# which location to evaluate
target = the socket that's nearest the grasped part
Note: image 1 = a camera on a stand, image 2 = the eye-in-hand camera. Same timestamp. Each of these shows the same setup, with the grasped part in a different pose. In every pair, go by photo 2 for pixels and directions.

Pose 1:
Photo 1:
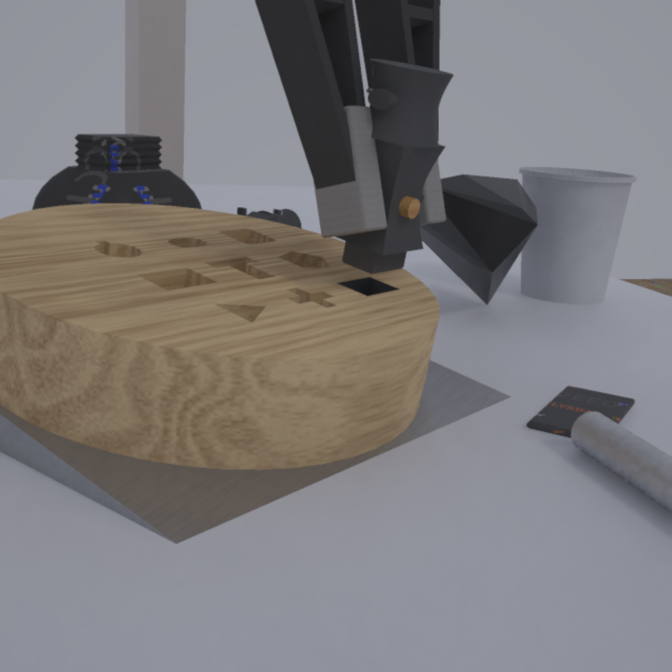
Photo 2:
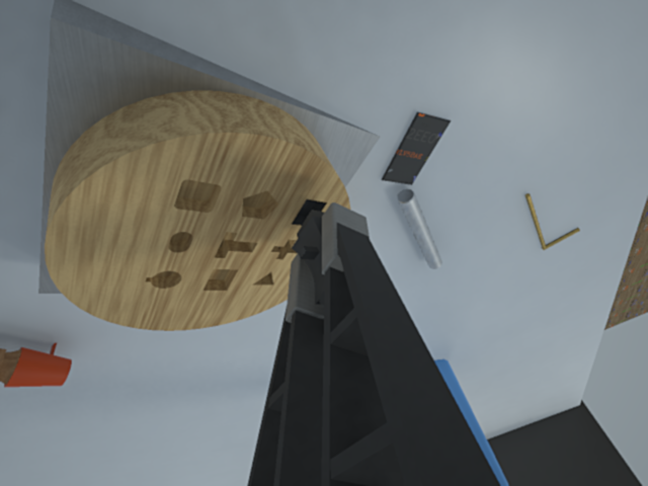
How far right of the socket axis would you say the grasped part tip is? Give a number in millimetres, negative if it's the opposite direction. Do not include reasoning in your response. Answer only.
0.0
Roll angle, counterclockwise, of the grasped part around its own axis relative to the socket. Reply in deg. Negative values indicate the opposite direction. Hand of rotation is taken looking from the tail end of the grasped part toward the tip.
0.0
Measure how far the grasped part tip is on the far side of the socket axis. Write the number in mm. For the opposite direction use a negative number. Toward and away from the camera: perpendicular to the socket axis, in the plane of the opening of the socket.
0.0
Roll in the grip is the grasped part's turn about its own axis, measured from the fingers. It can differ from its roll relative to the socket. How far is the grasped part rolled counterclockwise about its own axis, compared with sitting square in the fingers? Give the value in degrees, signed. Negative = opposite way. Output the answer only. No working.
0.0

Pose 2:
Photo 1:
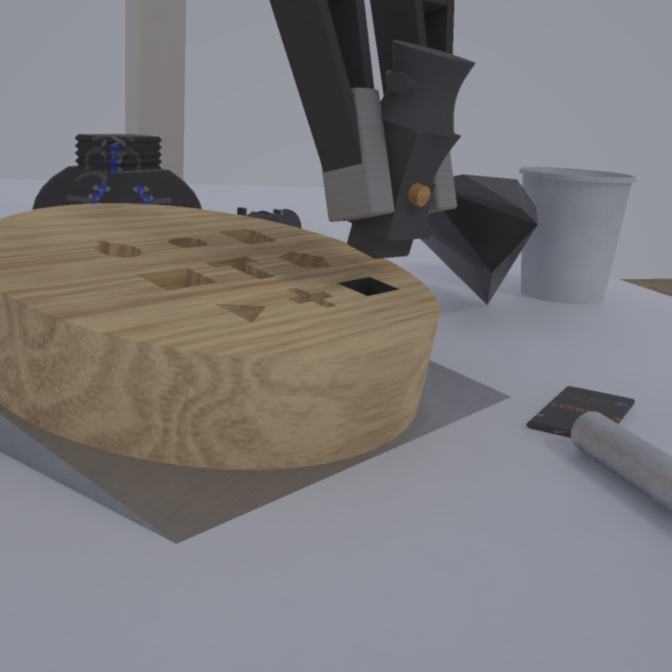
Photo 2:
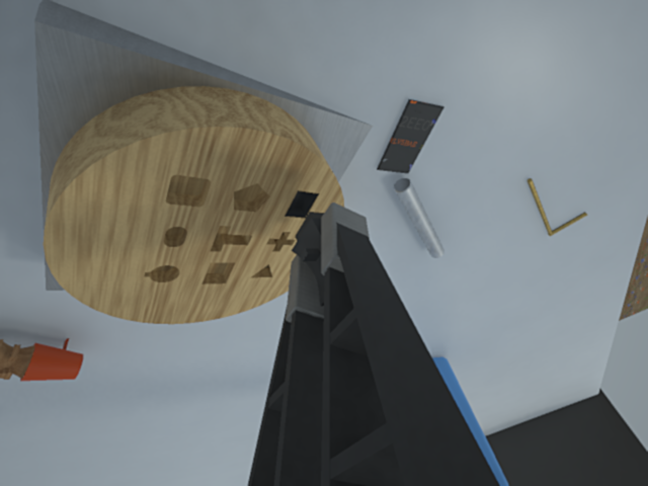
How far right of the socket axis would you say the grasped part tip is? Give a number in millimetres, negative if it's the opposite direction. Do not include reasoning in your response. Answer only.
0.3
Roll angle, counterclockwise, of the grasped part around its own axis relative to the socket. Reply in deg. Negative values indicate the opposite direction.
-2.8
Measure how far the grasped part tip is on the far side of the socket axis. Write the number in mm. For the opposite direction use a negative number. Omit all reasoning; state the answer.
1.6
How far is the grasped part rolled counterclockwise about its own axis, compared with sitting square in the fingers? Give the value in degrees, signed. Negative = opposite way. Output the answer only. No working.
-0.1
